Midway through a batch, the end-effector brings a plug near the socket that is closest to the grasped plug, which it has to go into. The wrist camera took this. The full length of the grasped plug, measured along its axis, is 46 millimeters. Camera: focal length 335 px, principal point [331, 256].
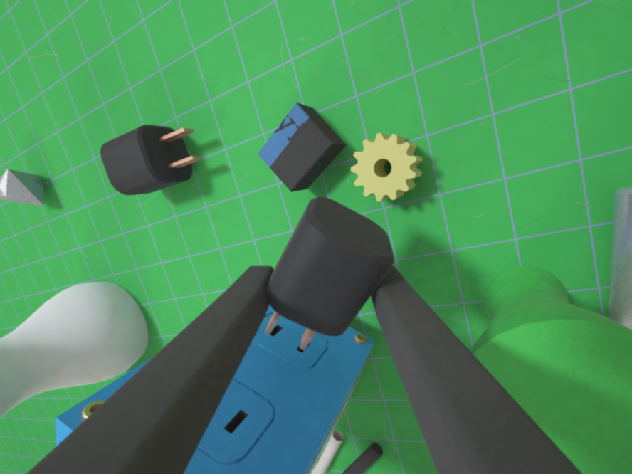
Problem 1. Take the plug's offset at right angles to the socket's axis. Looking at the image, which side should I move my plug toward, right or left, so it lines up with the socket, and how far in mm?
Right, 1.4 mm

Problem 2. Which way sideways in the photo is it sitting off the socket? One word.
left

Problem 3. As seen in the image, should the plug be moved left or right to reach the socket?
Right

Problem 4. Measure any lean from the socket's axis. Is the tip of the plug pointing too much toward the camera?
No

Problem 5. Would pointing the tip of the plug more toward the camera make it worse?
No

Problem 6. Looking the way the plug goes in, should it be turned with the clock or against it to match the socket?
With it

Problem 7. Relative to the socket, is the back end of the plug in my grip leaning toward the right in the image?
Yes

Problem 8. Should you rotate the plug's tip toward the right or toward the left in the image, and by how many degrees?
Toward the right, 10°

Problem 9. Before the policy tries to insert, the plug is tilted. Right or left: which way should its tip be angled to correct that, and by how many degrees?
Right, 10 degrees

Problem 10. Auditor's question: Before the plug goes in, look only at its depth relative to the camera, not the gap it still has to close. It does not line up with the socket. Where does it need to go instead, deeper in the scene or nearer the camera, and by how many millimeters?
Deeper in the scene, 12.2 mm

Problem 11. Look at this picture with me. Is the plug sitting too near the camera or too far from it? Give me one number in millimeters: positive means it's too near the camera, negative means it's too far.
+12.2 mm

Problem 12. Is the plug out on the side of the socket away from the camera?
No
